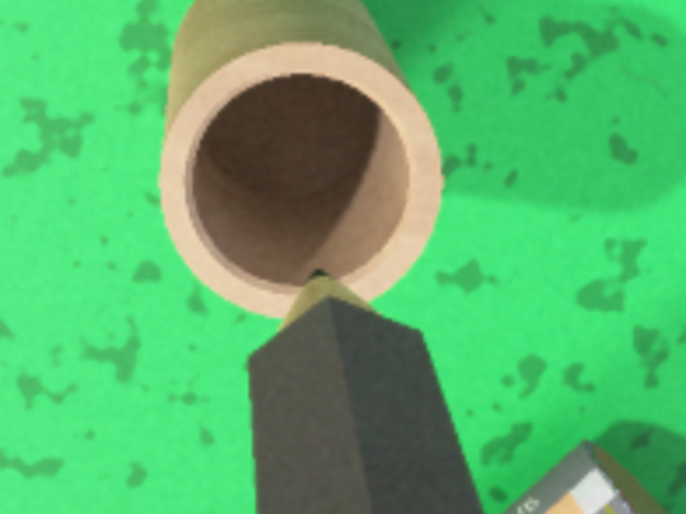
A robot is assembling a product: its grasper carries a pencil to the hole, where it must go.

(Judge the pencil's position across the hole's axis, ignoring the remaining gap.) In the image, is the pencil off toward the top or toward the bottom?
Bottom
